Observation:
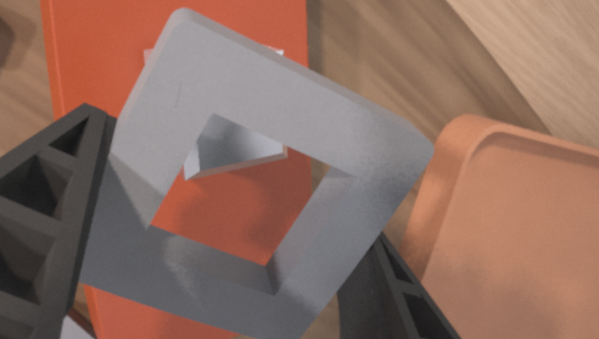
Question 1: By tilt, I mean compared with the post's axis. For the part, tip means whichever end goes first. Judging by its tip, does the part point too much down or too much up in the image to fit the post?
up

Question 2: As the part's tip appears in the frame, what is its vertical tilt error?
Tip tilted up

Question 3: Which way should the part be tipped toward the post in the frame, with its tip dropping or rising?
dropping

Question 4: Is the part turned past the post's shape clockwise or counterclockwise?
clockwise

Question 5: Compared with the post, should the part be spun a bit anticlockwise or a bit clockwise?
anticlockwise

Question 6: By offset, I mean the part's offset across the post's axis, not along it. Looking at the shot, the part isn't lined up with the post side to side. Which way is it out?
Left

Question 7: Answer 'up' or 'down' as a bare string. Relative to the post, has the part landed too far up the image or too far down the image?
down

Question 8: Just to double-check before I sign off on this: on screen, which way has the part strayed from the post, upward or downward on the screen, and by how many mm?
Downward, 5 mm

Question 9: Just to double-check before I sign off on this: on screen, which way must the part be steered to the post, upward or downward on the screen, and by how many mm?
Upward, 5 mm

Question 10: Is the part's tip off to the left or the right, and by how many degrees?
The right, 15.7°

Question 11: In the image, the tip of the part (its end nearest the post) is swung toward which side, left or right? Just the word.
right

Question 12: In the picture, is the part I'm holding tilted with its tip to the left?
No
